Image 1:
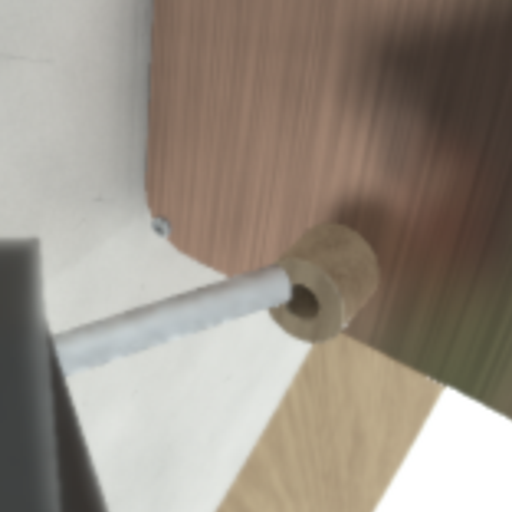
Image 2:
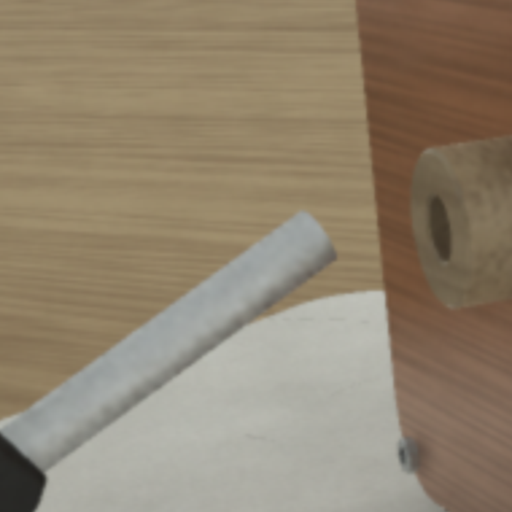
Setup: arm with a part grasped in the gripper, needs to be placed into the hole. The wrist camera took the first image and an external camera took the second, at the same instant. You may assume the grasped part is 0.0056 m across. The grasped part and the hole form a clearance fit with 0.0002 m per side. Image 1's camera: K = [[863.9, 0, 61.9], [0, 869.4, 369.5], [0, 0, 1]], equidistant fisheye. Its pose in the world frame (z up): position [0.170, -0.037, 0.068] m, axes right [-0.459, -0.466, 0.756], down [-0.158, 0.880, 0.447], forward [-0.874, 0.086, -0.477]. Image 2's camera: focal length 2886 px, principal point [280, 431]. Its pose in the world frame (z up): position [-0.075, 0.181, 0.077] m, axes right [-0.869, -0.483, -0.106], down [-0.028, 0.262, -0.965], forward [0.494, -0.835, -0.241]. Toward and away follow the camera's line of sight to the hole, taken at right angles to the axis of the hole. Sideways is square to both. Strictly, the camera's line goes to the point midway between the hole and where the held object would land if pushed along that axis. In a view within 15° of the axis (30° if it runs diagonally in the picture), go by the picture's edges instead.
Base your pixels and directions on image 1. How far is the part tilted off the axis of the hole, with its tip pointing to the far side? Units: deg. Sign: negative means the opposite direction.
-14
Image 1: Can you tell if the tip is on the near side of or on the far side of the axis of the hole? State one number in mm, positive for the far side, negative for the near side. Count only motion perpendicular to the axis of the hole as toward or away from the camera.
-8
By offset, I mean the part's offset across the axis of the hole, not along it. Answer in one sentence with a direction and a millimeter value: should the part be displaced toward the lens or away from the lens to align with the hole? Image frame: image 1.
It should be displaced 8 mm away from the lens.
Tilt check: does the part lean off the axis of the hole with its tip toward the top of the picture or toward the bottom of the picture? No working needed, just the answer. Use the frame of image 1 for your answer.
Down
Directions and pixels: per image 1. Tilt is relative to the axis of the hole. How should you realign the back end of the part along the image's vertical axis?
Tilt it down
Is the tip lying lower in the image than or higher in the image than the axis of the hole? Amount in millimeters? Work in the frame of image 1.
Higher, 4 mm
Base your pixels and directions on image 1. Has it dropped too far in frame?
No
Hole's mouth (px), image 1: [301, 303]
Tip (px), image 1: [279, 283]
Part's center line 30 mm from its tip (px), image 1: [83, 347]
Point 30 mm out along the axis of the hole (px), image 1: [190, 414]
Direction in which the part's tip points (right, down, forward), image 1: [0.92, -0.31, 0.25]
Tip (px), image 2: [318, 235]
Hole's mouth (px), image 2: [438, 229]
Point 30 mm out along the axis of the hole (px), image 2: [122, 280]
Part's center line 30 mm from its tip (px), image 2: [60, 423]
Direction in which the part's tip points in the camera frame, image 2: [0.79, -0.59, 0.17]
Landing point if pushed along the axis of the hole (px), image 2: [405, 221]
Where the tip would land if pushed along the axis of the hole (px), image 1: [308, 255]
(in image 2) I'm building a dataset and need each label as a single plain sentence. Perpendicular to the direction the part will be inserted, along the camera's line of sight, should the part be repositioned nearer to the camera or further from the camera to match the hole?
It should be repositioned nearer to the camera.
